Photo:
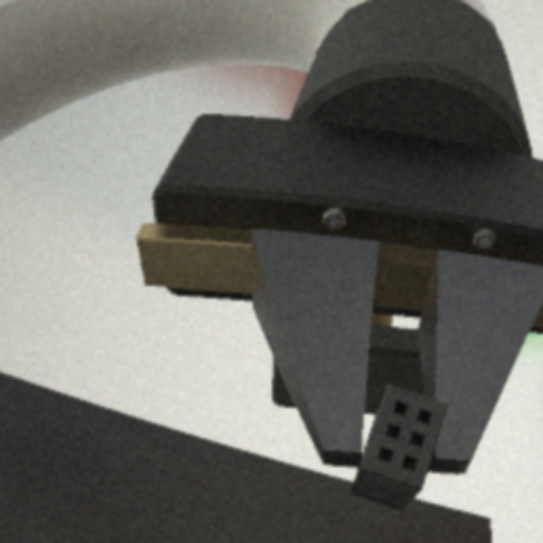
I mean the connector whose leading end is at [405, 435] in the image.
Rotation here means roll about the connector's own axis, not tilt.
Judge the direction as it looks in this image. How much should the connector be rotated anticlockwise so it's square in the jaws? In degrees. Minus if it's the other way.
+14.7
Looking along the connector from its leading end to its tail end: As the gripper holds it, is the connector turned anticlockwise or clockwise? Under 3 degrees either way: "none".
clockwise
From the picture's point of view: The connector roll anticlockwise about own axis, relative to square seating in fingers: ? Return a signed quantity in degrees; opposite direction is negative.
-14.7
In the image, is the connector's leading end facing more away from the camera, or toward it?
toward
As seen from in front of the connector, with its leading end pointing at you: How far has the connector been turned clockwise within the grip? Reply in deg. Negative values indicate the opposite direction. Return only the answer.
+14.7
